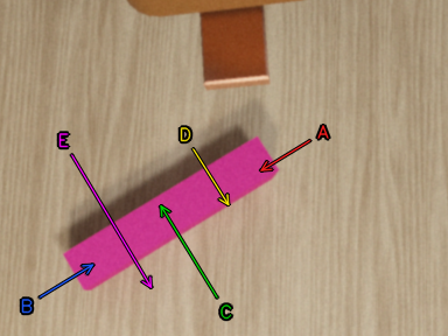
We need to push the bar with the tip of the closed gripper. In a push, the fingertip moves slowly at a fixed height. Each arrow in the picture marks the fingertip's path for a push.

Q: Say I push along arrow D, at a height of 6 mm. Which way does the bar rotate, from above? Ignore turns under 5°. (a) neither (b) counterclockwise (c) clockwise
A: c
